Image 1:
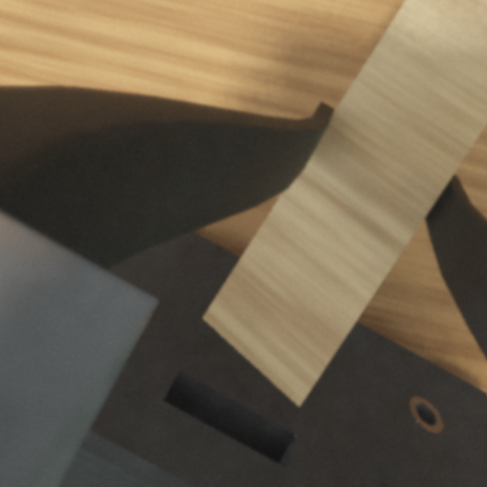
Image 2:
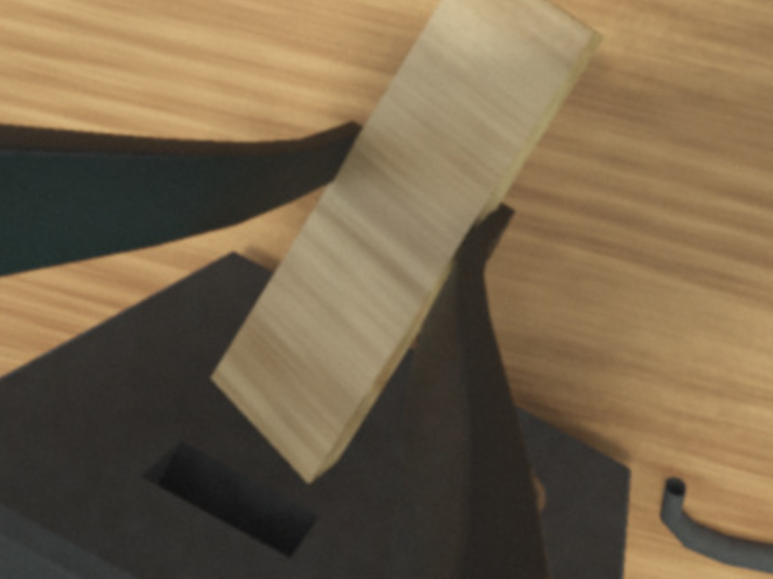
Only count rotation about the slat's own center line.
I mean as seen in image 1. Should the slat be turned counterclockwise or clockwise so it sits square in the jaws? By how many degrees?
Counterclockwise, 15 deg
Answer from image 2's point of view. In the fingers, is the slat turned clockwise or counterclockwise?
Clockwise
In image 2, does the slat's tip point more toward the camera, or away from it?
Away
